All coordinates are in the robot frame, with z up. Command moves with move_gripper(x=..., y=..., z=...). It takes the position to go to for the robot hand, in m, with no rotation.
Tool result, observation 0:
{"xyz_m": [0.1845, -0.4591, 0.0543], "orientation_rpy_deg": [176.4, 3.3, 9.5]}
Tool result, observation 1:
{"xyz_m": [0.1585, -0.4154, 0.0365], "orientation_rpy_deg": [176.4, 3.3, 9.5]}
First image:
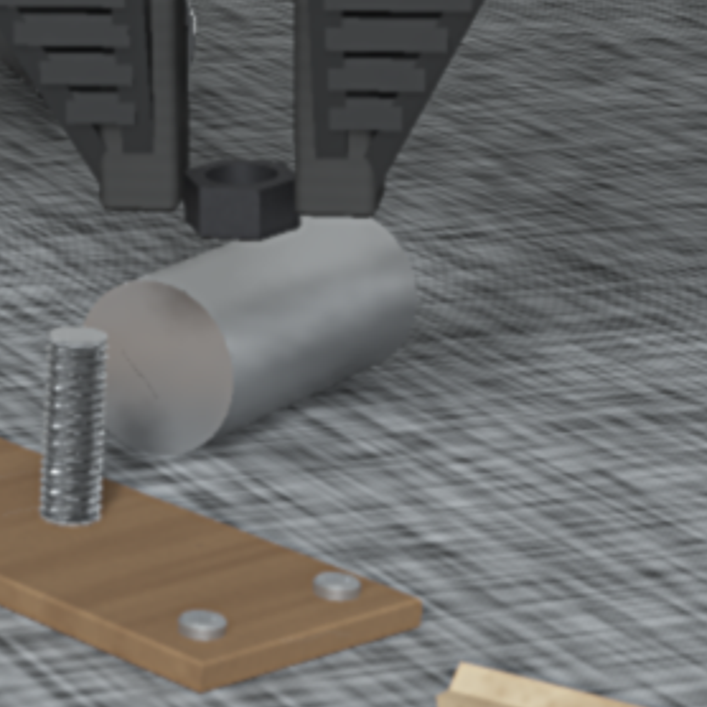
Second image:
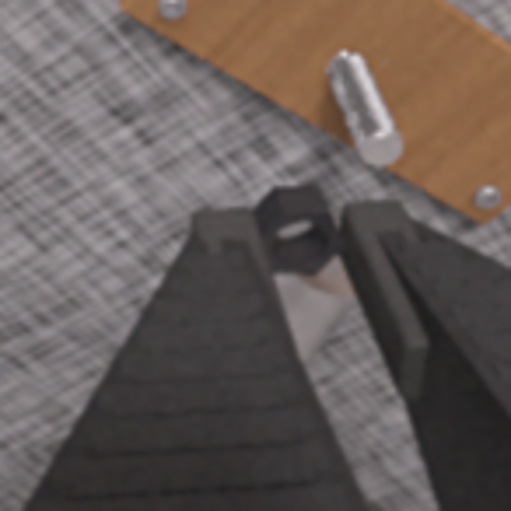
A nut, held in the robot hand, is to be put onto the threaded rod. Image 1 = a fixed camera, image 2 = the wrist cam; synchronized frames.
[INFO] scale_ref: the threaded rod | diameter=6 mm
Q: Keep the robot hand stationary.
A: move_gripper(x=0.1585, y=-0.4154, z=0.0365)
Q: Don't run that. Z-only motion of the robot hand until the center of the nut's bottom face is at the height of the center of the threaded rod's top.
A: move_gripper(x=0.1585, y=-0.4154, z=0.0241)
